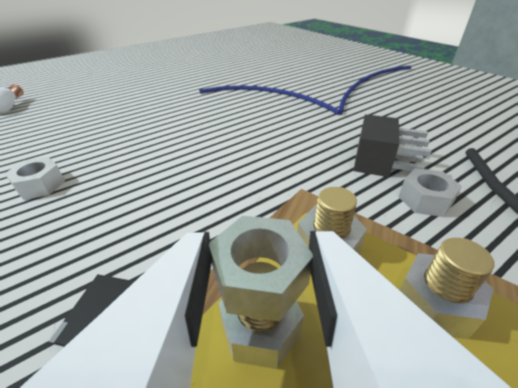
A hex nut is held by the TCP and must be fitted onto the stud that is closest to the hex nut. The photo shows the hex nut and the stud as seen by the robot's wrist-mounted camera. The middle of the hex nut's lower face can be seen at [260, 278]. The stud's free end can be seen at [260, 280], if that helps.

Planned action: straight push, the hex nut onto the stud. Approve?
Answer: Yes. It's lined up and straight, so slide it straight on.
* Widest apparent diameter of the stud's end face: 47 px
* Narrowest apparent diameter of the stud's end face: 40 px
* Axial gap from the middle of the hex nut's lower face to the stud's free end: 1.1 mm
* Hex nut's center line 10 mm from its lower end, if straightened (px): [259, 257]
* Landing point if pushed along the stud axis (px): [260, 280]
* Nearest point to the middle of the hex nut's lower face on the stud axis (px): [260, 278]
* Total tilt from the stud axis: 0°
